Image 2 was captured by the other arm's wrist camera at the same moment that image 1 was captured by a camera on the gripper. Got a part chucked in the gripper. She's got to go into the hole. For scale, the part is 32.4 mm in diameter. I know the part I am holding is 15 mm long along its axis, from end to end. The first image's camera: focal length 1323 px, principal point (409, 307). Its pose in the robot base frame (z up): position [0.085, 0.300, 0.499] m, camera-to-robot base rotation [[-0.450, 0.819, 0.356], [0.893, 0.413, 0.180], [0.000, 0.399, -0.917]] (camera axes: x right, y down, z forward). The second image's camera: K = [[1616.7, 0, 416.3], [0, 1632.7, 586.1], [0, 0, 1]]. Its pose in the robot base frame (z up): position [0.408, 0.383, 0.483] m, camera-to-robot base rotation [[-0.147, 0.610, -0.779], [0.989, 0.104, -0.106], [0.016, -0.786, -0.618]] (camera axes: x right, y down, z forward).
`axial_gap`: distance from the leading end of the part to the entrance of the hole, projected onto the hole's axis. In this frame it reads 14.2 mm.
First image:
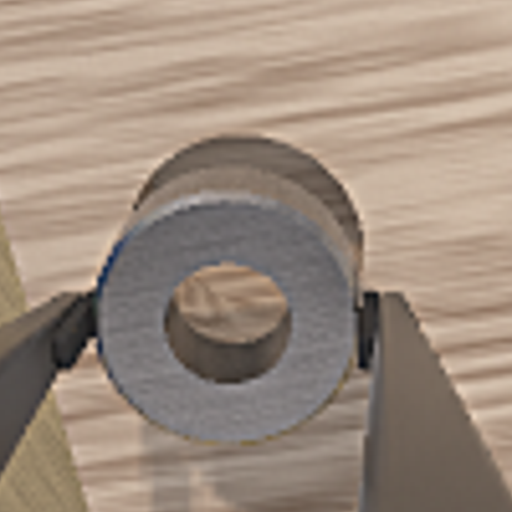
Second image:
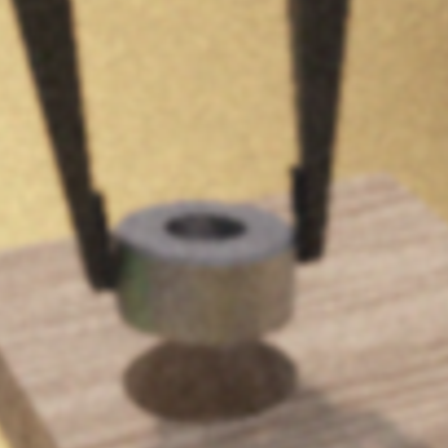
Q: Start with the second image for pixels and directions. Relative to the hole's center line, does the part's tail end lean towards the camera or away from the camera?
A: away

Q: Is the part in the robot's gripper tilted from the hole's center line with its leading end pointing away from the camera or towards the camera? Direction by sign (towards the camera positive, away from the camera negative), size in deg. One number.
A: +6
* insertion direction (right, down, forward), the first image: [0.00, -0.40, 0.92]
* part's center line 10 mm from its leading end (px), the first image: (230, 312)
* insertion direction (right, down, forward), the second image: [-0.02, 0.79, 0.62]
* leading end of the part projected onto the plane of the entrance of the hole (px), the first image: (245, 249)
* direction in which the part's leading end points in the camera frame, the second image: [-0.07, 0.85, 0.52]
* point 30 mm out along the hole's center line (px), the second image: (200, 227)

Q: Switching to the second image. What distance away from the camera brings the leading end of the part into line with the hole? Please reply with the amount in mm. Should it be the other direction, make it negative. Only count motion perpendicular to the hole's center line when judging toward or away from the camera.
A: +0.1
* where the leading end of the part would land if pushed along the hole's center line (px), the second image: (210, 376)
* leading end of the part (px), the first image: (233, 288)
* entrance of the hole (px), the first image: (246, 248)

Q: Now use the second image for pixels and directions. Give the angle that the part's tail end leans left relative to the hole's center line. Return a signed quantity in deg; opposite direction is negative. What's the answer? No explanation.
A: -4

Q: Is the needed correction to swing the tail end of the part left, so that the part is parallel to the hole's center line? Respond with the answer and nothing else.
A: yes
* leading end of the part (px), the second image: (205, 308)
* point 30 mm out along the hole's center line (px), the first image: (217, 339)
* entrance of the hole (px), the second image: (210, 376)
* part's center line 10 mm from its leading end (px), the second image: (205, 255)

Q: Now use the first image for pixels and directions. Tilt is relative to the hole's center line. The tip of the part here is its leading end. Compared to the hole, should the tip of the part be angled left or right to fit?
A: Right.
